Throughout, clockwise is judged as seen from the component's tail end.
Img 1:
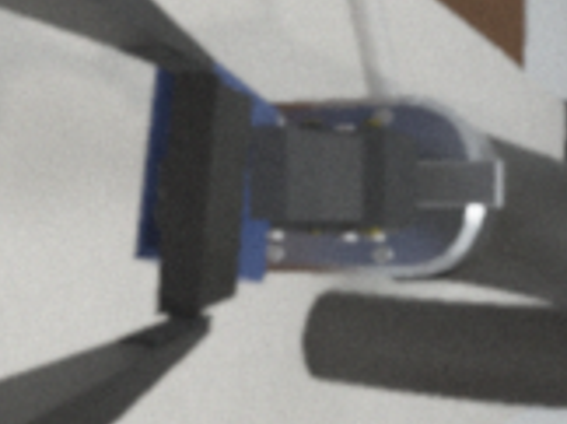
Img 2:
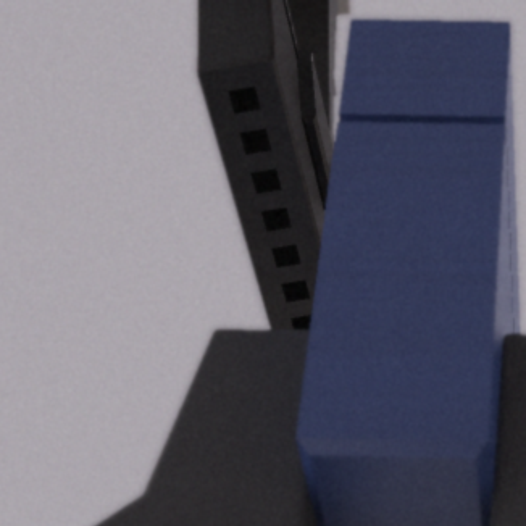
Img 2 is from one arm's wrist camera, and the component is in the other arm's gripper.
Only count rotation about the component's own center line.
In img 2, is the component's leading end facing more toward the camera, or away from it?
Toward
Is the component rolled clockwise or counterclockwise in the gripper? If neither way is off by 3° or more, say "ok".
Clockwise
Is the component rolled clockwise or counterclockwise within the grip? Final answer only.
Clockwise
